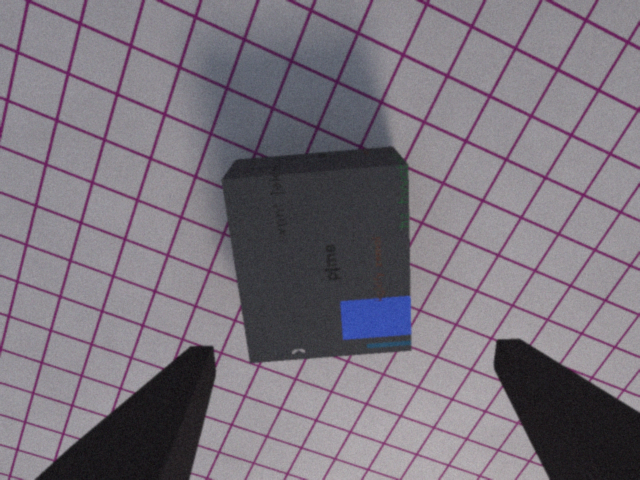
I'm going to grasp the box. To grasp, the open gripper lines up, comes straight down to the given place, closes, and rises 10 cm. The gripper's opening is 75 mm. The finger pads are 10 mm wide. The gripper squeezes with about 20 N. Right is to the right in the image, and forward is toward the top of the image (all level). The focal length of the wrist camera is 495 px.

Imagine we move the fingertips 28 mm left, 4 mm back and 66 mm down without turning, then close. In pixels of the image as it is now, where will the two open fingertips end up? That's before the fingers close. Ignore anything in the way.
(175, 269) and (365, 265)

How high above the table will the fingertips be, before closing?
15 mm

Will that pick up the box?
No
